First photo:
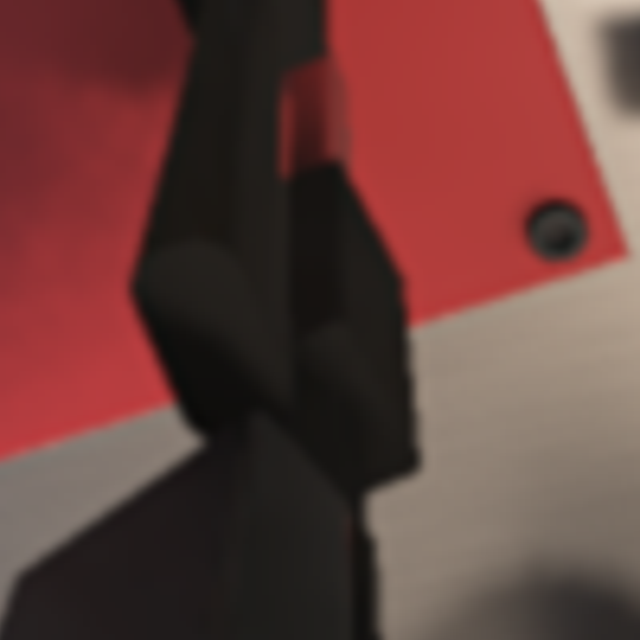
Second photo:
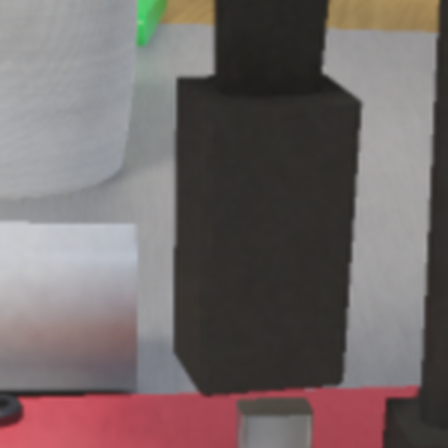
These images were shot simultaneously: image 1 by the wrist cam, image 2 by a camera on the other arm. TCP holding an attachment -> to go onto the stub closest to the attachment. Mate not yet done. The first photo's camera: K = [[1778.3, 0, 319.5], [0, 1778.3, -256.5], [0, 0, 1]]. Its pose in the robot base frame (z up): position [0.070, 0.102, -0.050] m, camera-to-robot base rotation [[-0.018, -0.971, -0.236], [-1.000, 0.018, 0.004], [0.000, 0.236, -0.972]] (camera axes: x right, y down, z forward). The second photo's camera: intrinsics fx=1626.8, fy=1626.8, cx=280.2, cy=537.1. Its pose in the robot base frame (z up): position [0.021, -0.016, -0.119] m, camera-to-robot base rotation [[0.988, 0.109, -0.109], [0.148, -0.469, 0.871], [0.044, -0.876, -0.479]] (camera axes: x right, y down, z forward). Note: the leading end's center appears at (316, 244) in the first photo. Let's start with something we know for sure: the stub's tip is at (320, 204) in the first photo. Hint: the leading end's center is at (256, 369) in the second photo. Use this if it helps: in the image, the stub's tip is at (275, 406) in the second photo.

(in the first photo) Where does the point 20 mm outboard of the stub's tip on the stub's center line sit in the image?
(320, 355)

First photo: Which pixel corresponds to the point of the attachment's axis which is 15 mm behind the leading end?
(315, 359)

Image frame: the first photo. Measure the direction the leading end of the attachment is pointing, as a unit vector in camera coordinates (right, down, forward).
[0.00, -0.24, 0.97]

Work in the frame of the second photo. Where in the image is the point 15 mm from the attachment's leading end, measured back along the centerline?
(264, 185)

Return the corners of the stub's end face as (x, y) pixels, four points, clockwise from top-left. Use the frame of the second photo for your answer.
(235, 398), (306, 396), (315, 414), (242, 417)

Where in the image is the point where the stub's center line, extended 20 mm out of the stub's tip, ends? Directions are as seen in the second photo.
(286, 161)

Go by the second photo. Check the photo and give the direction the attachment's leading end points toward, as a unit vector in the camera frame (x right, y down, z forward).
[-0.04, 0.88, 0.48]

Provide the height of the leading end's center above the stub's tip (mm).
3.0

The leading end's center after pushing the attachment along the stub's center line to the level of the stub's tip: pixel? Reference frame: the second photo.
(255, 403)

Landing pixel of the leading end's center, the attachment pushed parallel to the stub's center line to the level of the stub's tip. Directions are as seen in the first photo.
(316, 224)

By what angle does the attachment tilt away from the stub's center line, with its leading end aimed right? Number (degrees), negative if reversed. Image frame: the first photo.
0

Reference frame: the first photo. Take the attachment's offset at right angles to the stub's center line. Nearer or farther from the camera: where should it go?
nearer

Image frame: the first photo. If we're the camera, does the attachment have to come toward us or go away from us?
toward us

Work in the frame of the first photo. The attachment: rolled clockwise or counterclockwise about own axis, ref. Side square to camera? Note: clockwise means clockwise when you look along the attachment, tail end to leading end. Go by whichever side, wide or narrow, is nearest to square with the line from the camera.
counterclockwise
